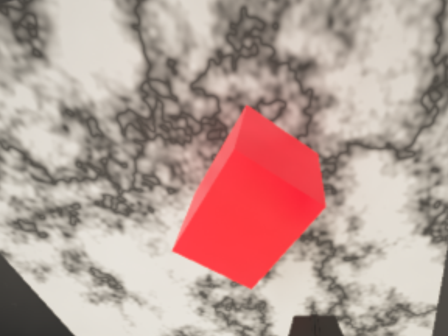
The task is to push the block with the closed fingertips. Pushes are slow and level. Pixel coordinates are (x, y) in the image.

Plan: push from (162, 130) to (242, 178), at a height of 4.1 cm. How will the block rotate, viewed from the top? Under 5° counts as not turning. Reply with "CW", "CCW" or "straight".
CW
